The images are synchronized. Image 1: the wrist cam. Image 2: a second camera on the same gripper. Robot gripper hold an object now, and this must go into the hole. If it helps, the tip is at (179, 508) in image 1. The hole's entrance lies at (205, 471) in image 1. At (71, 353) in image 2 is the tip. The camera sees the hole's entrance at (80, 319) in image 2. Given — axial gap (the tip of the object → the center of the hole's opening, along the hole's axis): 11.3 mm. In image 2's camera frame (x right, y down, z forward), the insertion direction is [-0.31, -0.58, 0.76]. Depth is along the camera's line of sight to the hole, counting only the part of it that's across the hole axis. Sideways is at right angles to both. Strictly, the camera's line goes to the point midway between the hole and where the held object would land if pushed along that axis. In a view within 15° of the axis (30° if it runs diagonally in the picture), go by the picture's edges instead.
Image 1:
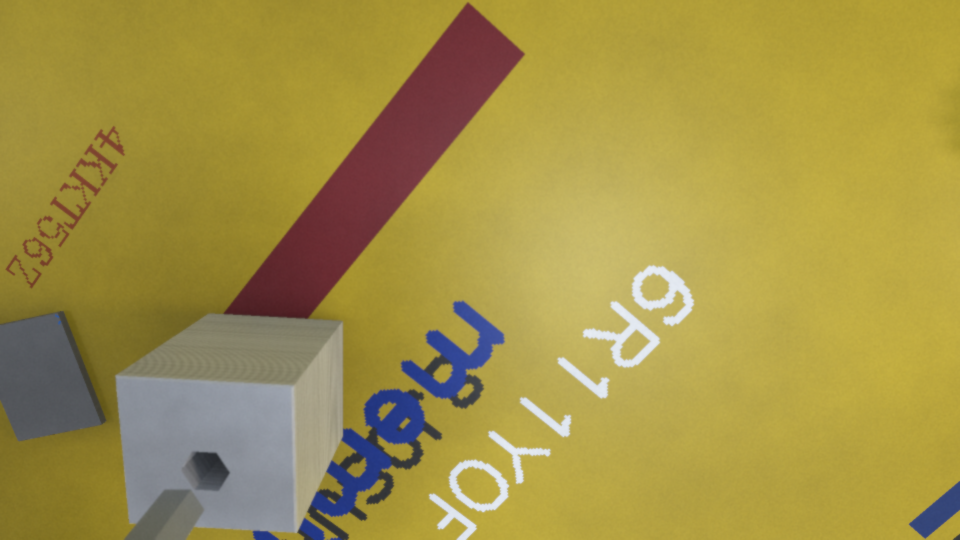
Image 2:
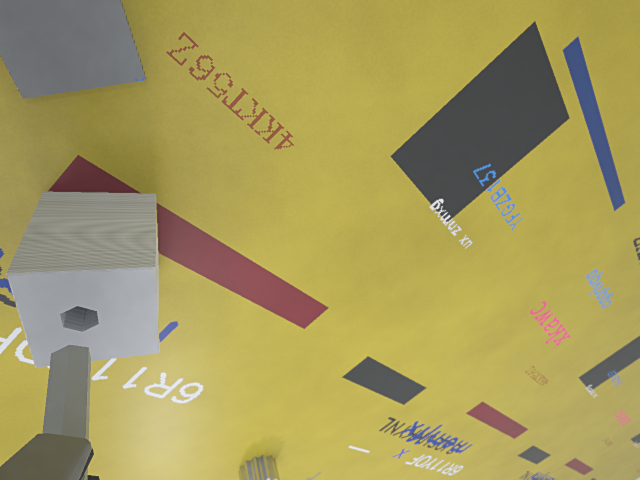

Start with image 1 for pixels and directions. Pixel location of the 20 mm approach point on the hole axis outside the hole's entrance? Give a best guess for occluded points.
(150, 537)

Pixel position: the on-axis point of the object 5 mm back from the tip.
(168, 523)

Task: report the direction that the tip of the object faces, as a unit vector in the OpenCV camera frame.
[-0.09, -0.16, 0.98]

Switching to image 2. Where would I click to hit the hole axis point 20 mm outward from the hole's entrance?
(67, 381)

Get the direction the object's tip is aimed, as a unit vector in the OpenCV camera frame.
[-0.36, -0.66, 0.66]

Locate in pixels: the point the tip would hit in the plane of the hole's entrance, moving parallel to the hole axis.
(78, 320)

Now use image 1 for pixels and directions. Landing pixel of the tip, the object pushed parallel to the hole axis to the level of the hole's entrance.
(207, 473)

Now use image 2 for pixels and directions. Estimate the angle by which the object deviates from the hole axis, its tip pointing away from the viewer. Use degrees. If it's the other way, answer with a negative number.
-5

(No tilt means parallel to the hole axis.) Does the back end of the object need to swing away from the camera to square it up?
No

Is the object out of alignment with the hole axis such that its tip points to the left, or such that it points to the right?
Left

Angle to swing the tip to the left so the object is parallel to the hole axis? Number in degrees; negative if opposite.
-6

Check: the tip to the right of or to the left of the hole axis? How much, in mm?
0.3 mm left

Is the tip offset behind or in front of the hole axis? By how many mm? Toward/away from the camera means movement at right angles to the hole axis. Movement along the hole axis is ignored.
0.6 mm behind
